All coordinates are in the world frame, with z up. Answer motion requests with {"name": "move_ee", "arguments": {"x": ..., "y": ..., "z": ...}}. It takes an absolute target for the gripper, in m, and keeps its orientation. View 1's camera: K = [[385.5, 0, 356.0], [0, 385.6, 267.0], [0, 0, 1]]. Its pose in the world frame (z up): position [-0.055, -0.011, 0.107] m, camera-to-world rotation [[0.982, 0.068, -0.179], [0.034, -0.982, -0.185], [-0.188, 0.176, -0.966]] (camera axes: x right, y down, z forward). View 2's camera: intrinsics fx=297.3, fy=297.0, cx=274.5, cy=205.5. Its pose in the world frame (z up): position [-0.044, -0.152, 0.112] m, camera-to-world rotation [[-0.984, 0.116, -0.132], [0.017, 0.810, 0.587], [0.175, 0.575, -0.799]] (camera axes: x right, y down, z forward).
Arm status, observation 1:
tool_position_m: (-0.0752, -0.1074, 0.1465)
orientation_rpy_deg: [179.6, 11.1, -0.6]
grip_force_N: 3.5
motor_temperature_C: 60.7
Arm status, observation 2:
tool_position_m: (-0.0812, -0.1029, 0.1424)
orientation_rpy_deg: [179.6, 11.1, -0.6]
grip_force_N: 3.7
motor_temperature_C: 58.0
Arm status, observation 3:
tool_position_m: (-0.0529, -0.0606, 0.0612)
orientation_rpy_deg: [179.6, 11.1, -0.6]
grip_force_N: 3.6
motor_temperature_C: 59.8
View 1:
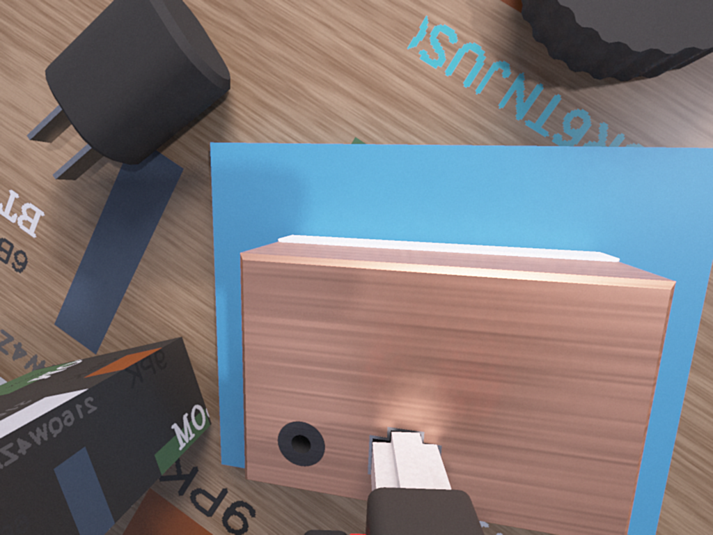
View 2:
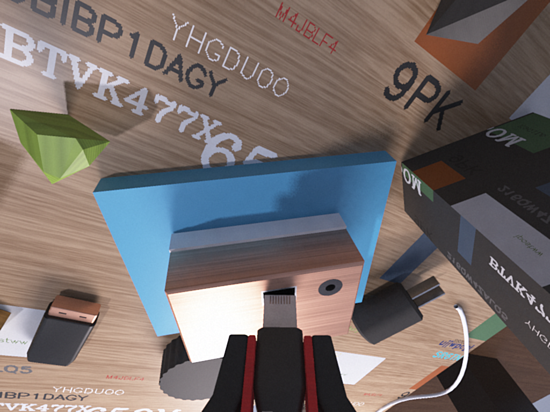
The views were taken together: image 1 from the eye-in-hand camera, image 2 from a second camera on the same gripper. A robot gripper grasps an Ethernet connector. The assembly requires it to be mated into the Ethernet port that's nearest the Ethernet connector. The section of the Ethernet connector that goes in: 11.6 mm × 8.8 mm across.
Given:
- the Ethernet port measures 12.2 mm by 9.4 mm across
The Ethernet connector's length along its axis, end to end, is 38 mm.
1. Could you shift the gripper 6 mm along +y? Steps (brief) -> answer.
Now at (-0.0529, -0.0606, 0.0612)
Move by (0.0000, 0.0060, 0.0000)
x: -0.0529 + 0.0000 = -0.0529
y: -0.0606 + 0.0060 = -0.0546
z: 0.0612 + 0.0000 = 0.0612
So: {"name": "move_ee", "arguments": {"x": -0.0529, "y": -0.0546, "z": 0.0612}}

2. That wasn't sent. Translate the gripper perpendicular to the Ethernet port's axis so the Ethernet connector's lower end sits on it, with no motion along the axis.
{"name": "move_ee", "arguments": {"x": -0.0528, "y": -0.0618, "z": 0.0612}}

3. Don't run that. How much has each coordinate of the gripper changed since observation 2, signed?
(0.0283, 0.0423, -0.0812)
